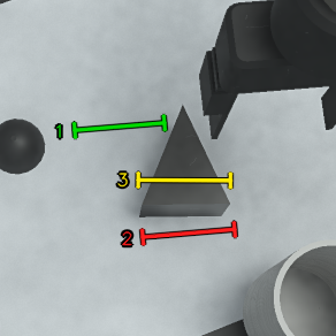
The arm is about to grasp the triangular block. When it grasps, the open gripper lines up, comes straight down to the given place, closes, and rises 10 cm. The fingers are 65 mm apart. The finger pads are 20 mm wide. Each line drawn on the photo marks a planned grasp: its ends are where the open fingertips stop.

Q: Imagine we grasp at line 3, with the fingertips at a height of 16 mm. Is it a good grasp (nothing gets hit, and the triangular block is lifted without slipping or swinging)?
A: Yes
